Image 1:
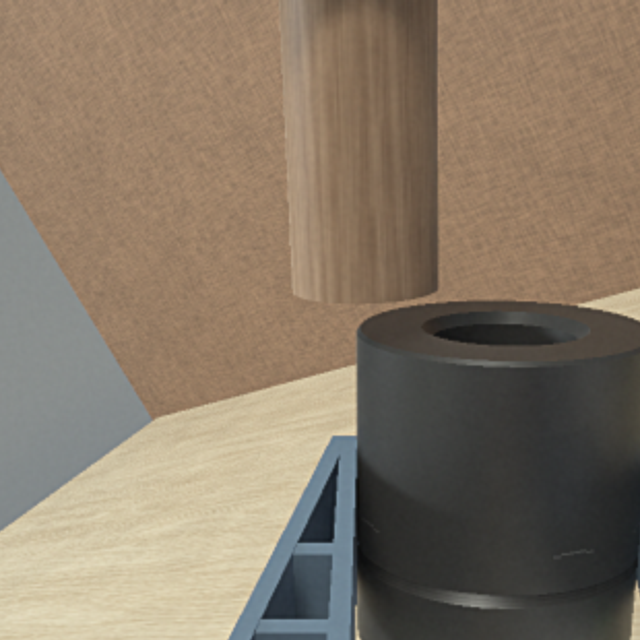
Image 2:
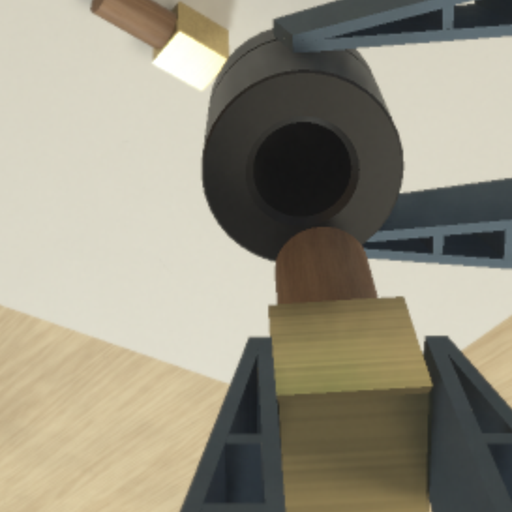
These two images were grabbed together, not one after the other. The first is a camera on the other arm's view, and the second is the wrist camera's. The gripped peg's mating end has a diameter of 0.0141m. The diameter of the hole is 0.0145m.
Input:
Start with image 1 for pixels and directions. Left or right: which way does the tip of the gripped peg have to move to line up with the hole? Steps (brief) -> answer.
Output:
Leading end at [365, 289], hole at [505, 327]
Gap along the axis ≈ 4.2 mm
Pushed straight in, it lands at [365, 332]
Its miss has a component of 139.7 px left
Scale that way ≈ 10.14 px/mm
Offset = 139.7 / 10.14 = 13.8 mm
Final answer: right

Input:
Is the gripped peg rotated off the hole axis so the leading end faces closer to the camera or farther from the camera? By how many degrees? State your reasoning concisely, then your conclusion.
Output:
If it were straight, the gripped peg would be seen about 80° from end-on
It's seen about 79° from end-on
Its back end leans 80 - 79 = 1° closer to the camera, so its leading end points farther from the camera
Final answer: farther, 1°

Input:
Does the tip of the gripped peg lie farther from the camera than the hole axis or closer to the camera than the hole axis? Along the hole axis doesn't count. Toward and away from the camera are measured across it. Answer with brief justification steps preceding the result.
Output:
Image 1: leading end at [365, 289], hole at [505, 327]
Image 2: leading end at [321, 270], hole at [302, 172]
Let g be the gap along the axis, d the offset away from image 1's camera, and s the offset to the right in image 1
s ≈ -13.8 mm
In image 1 it looks 3.3 mm out along the axis: 0.98 g + 0.2 d + 0.01 s = 3.3
In image 2 it looks 0.9 mm across the axis (right is positive): -0.99 d + 0.16 s = 0.9
Solving: g = 4.1 mm, d = -3.1 mm
Final answer: closer
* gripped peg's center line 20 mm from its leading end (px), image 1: [360, 67]
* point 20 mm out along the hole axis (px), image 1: [514, 115]
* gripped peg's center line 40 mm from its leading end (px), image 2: [346, 413]
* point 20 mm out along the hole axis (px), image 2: [308, 220]
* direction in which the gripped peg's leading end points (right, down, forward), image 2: [0.01, -0.49, 0.87]
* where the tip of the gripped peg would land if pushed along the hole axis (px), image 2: [320, 259]

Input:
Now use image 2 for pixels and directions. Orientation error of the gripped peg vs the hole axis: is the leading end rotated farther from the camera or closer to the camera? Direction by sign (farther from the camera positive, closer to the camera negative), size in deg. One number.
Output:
-1
